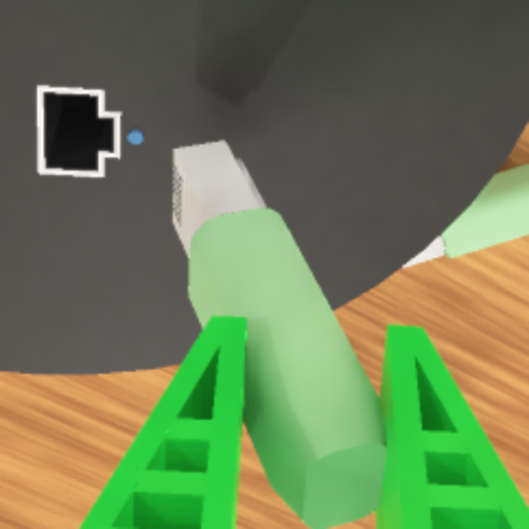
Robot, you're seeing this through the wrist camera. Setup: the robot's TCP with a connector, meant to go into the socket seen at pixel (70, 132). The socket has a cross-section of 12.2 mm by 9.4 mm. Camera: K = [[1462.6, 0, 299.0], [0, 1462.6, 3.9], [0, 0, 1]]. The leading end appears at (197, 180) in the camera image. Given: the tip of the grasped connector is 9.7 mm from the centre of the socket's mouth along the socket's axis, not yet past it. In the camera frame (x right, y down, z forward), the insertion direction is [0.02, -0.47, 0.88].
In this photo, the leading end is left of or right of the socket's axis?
Right

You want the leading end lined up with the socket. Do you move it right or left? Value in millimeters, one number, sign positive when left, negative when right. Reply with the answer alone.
17.3

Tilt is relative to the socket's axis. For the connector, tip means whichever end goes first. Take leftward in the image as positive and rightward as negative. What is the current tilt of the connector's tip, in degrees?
21.6°

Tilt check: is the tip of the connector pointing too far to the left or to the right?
left

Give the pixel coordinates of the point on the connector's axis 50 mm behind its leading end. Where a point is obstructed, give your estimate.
(343, 481)

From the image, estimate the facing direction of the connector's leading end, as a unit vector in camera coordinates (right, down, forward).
[-0.35, -0.51, 0.79]

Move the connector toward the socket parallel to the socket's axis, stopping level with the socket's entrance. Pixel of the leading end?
(203, 137)

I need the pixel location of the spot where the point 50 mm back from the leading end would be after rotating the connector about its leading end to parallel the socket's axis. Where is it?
(157, 480)
